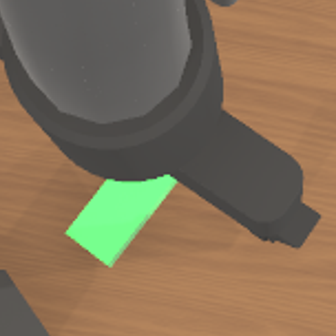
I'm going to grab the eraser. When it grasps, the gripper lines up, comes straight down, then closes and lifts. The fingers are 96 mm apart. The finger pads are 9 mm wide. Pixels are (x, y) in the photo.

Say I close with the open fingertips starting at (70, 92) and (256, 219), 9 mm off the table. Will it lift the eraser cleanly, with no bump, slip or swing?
Yes.
